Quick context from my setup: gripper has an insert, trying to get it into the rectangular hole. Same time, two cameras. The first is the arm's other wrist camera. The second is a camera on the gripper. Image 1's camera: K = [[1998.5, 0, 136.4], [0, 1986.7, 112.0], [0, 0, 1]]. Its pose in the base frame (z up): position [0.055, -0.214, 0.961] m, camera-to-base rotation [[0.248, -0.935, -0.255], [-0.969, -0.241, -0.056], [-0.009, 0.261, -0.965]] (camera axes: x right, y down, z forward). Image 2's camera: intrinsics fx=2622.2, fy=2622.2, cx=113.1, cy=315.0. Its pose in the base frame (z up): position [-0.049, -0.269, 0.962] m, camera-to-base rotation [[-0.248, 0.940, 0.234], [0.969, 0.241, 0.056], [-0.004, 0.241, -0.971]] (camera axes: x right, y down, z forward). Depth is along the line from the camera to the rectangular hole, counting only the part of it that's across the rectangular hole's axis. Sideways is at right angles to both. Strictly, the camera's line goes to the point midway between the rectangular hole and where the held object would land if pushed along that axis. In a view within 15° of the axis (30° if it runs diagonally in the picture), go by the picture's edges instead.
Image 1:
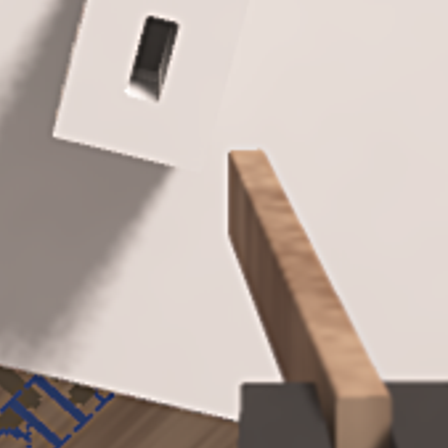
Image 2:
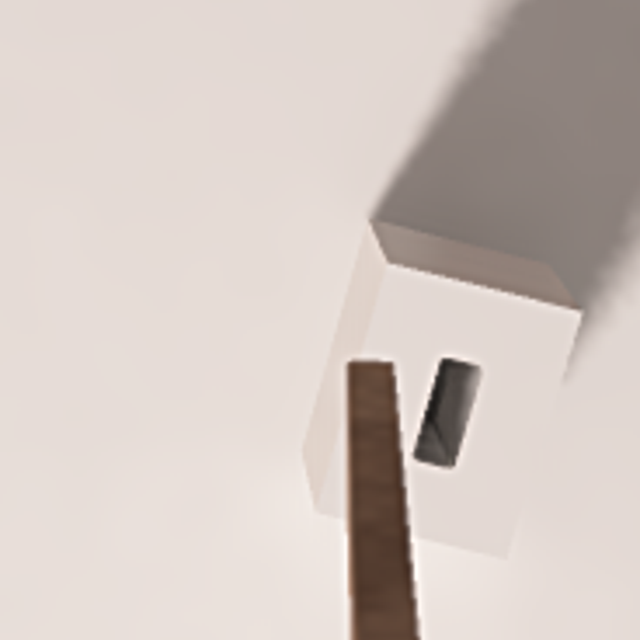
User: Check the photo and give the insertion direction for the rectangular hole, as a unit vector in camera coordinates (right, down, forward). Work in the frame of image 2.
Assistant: [0.00, -0.24, 0.97]
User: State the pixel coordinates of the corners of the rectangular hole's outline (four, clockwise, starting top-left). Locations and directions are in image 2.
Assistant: (441, 356), (484, 366), (453, 470), (410, 459)
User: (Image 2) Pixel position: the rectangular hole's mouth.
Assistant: (447, 413)
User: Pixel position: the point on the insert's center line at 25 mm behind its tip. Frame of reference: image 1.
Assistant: (280, 272)
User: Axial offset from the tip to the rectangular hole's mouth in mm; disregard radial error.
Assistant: 27.1 mm
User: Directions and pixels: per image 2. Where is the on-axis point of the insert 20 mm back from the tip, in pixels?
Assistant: (375, 512)
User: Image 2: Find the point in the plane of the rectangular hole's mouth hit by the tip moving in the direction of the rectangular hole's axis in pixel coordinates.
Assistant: (340, 330)
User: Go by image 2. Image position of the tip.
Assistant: (369, 420)
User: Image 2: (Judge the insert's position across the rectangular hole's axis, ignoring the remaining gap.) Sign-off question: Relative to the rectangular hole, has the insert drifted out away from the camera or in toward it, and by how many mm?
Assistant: In toward the camera, 10.2 mm
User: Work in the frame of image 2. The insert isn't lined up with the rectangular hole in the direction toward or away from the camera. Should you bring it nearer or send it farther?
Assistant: Farther
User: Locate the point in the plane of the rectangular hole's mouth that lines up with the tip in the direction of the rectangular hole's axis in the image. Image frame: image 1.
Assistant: (235, 122)
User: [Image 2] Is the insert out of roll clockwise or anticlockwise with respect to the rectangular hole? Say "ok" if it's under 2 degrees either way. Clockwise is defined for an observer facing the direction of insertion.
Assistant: anticlockwise
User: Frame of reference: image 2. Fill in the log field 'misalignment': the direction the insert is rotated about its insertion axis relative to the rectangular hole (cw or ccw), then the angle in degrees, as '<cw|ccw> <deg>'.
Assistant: ccw 15
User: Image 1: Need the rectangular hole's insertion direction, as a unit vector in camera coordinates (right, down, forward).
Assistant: [0.01, -0.26, 0.97]
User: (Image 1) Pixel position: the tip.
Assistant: (246, 195)
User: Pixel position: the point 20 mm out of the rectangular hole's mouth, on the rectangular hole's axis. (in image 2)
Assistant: (478, 484)
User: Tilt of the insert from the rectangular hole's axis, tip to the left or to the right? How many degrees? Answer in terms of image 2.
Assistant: 5 degrees right
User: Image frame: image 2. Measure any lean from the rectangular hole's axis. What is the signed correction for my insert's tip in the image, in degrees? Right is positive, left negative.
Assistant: -5°
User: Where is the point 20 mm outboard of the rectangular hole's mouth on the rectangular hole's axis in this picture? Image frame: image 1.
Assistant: (152, 105)
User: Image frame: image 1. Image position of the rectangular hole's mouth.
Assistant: (152, 59)
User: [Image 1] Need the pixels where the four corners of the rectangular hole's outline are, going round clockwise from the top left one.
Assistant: (146, 14), (180, 23), (158, 103), (125, 95)
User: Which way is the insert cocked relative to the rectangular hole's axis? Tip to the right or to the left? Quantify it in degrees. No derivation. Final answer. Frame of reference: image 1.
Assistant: 4 degrees left
